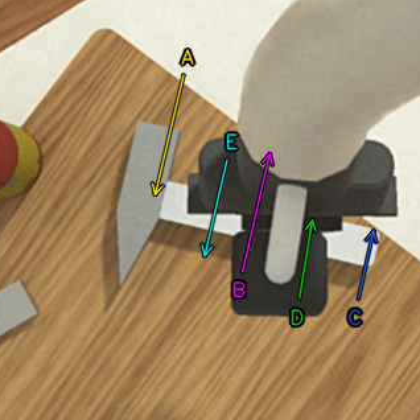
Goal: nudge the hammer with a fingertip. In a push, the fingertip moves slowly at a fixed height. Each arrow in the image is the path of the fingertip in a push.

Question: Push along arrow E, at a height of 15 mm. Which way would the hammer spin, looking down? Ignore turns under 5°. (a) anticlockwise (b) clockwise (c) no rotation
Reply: b

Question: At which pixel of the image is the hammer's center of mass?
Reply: (155, 192)

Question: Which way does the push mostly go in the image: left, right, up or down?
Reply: down
